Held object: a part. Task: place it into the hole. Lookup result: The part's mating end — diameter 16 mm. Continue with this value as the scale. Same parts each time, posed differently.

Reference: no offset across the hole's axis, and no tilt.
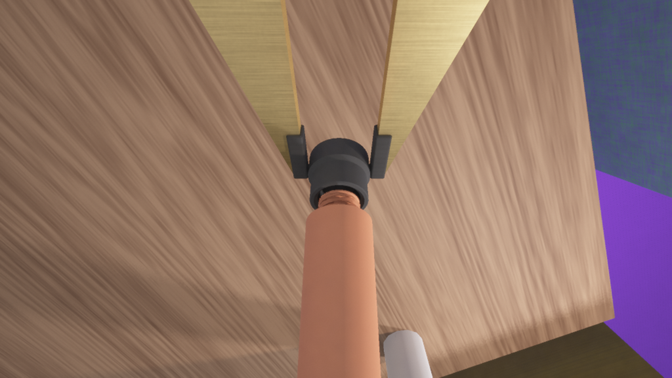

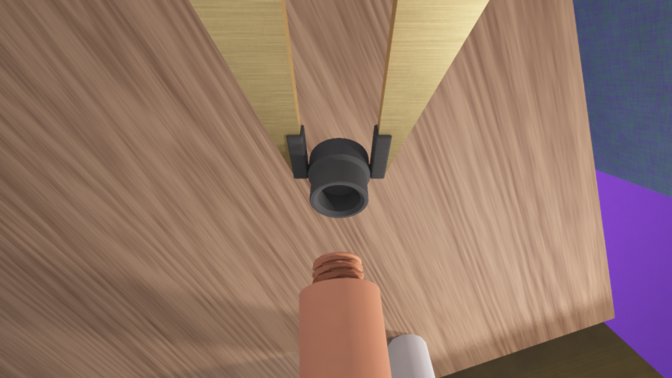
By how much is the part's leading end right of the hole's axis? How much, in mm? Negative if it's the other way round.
-0.6
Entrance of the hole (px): (339, 201)
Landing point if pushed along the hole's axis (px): (337, 198)

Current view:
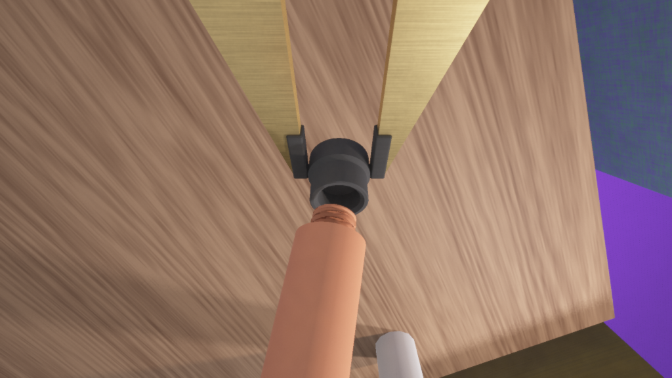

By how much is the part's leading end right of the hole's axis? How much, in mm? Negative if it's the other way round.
-1.5
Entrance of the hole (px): (339, 201)
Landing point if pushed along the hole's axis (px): (335, 197)

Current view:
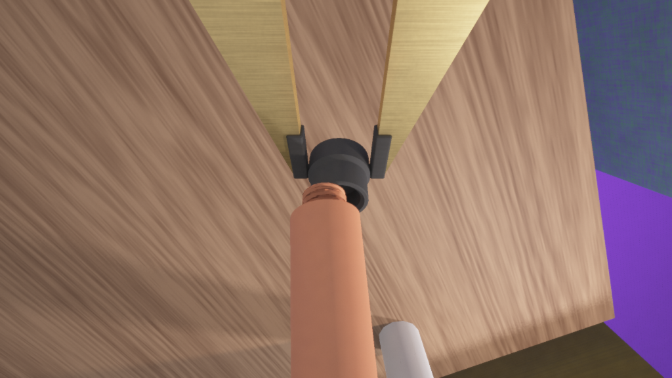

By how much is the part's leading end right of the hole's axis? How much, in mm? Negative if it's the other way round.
-5.6
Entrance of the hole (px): (339, 201)
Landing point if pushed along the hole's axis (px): (324, 191)

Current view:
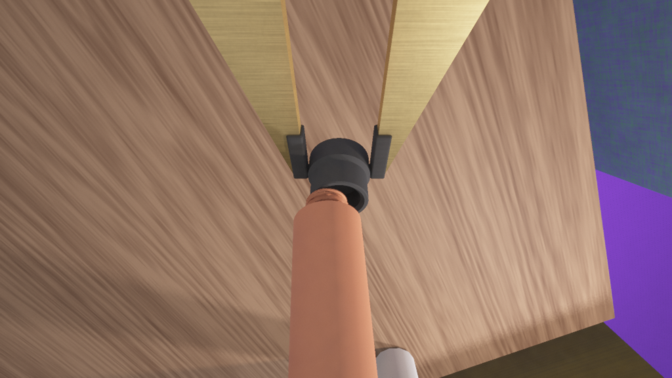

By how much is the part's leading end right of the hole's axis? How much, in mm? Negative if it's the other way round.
-4.7
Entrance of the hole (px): (339, 201)
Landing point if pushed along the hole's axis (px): (326, 200)

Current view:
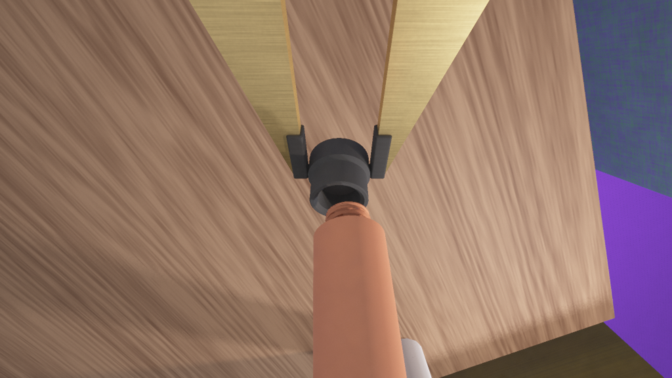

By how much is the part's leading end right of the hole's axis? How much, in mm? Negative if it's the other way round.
3.0
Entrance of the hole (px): (339, 201)
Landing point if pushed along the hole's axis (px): (347, 197)

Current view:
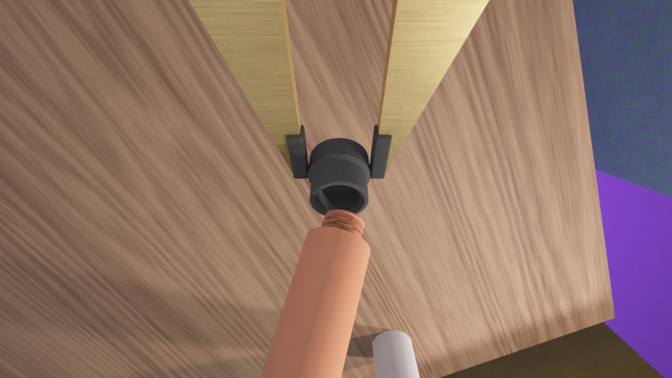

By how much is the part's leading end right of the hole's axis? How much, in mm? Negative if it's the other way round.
2.1
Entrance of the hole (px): (339, 201)
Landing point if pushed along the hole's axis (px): (344, 208)
